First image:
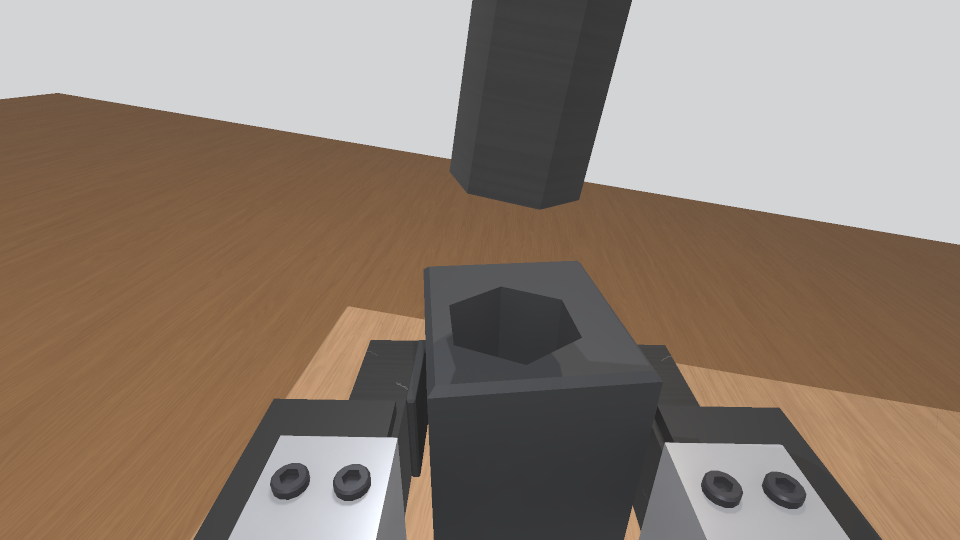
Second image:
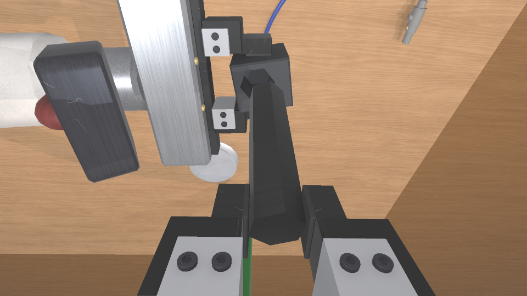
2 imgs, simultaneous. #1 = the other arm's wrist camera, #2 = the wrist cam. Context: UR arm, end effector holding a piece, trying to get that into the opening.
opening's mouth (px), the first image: [512, 320]
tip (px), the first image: [513, 185]
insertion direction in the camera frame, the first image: [-0.01, 0.89, 0.46]
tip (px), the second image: [266, 96]
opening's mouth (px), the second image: [257, 84]
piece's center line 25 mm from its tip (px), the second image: [268, 120]
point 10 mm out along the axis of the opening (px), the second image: [257, 90]
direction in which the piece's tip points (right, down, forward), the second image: [-0.03, -0.66, 0.75]
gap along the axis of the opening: 22.3 mm
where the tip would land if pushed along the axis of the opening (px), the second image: [265, 83]
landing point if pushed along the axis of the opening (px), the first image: [507, 304]
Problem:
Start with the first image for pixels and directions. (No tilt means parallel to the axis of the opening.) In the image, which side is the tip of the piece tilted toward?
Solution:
Left
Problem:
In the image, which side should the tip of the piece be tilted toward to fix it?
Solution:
Right
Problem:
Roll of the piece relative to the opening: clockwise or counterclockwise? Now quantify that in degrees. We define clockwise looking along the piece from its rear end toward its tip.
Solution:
10 degrees counterclockwise
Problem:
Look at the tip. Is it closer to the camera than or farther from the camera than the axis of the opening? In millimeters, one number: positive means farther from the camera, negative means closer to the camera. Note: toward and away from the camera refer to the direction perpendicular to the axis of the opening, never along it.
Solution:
5.2
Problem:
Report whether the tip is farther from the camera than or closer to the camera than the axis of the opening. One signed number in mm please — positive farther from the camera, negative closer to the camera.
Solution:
5.2
